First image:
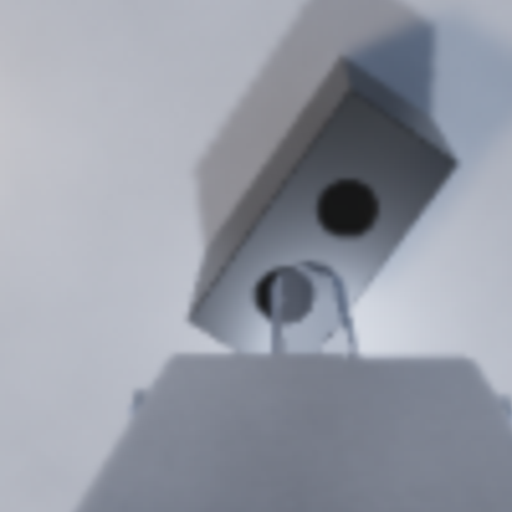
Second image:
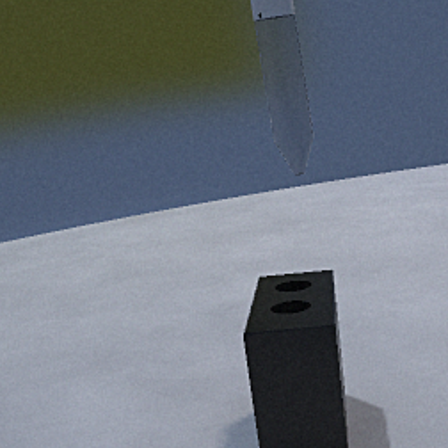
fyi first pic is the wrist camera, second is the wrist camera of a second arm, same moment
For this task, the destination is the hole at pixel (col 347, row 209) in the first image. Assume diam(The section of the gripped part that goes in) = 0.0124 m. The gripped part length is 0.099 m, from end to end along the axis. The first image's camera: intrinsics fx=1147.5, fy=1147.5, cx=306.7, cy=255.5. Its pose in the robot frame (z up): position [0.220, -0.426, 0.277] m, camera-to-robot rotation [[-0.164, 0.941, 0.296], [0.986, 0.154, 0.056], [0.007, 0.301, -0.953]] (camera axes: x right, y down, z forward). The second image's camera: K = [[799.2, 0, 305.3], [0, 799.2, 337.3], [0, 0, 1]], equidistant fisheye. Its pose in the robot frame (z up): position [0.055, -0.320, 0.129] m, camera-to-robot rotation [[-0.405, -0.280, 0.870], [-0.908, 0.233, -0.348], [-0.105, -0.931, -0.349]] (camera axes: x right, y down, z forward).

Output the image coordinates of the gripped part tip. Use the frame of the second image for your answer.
(299, 174)
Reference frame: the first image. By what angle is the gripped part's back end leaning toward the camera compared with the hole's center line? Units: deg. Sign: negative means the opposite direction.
-2
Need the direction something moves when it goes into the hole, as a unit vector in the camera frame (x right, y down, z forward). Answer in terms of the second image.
[0.11, 0.93, 0.35]
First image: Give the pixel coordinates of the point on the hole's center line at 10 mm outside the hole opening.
(349, 222)
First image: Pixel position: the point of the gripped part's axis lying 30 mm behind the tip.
(314, 345)
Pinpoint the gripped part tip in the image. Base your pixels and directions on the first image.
(305, 274)
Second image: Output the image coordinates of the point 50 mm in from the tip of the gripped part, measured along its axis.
(273, 14)
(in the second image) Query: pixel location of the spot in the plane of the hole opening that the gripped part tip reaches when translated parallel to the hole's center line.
(313, 299)
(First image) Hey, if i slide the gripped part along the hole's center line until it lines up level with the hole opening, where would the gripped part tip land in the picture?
(304, 210)
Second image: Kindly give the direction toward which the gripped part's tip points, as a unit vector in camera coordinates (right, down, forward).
[0.15, 0.93, 0.34]
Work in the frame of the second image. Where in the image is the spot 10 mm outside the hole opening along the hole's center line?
(287, 276)
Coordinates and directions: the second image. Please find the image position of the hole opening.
(290, 307)
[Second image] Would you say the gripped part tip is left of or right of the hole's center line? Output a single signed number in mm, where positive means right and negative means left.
7.4
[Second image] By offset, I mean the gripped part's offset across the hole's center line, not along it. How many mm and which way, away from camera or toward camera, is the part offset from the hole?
4.9 mm away from the camera.
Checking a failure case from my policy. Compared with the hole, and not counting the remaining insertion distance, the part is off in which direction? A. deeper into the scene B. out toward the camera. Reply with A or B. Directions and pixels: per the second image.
A
